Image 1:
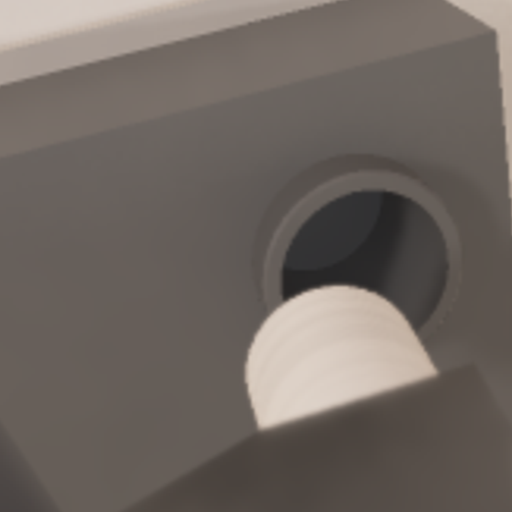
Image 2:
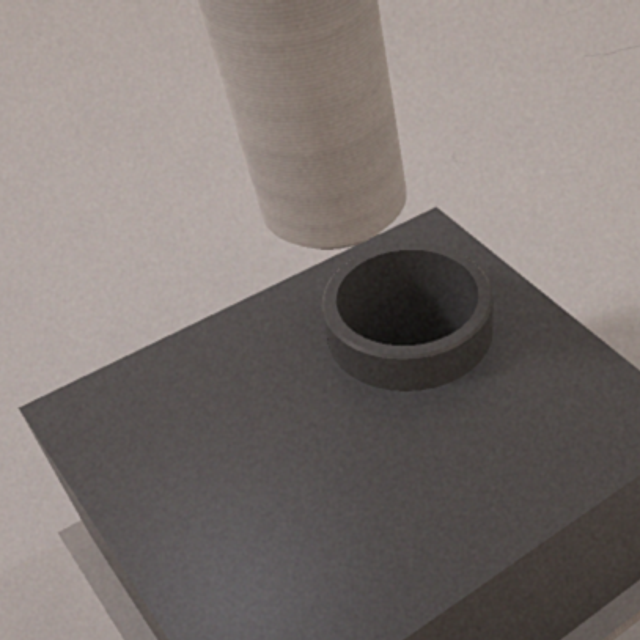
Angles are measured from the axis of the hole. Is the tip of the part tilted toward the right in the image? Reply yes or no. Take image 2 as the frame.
yes
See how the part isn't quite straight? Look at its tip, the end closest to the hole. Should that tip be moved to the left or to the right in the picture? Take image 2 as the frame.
Left
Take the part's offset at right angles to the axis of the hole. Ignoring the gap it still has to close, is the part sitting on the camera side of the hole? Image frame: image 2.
Yes
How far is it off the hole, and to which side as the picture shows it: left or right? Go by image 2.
8 mm to the left
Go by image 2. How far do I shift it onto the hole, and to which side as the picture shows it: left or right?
8 mm to the right
